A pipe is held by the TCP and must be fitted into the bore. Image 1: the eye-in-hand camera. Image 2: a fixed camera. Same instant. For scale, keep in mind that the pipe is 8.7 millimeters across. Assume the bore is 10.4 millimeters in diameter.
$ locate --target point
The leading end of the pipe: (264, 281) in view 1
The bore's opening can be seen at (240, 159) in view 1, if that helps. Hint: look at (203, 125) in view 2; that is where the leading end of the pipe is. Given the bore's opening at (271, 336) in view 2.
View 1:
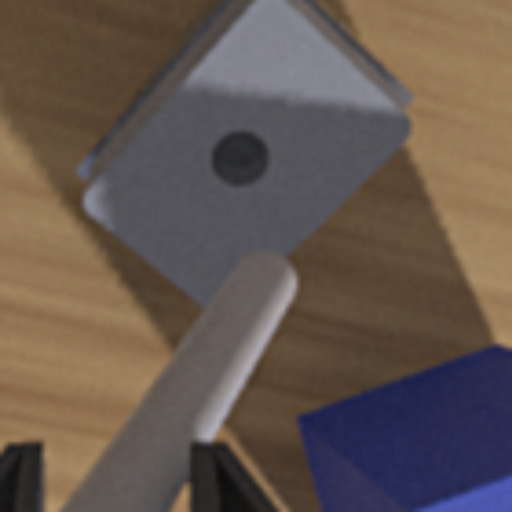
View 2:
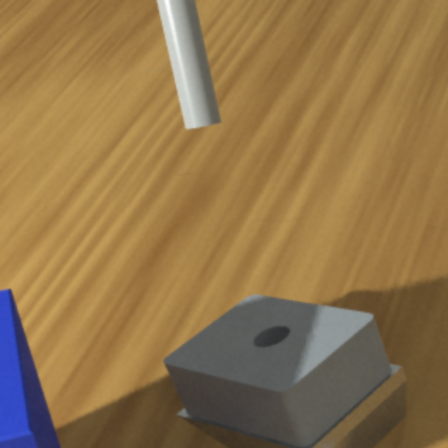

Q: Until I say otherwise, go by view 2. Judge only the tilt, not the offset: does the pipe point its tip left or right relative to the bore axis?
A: left

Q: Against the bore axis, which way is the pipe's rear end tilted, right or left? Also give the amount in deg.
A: right, 9°

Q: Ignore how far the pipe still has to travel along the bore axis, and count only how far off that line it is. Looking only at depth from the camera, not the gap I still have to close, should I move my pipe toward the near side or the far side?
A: Toward the far side.

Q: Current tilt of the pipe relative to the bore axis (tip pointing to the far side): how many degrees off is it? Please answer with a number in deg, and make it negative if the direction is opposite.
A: -13

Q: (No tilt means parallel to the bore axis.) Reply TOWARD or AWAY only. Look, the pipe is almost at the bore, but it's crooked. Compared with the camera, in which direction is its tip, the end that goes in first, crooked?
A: TOWARD

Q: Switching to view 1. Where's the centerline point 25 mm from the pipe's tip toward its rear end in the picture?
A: (223, 346)

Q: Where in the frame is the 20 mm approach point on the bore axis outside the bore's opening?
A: (243, 200)

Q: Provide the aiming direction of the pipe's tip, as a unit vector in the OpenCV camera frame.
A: [0.32, -0.45, 0.83]

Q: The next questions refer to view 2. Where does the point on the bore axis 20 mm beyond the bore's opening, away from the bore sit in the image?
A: (246, 272)

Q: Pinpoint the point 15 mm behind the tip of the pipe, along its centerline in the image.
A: (189, 62)

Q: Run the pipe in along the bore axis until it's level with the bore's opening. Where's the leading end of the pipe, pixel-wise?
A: (285, 335)

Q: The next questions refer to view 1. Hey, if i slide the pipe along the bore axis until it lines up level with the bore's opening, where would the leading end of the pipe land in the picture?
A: (250, 136)

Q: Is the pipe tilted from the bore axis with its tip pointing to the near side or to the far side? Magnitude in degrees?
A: far side, 8°

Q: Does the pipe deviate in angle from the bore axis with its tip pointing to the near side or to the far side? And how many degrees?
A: far side, 8°
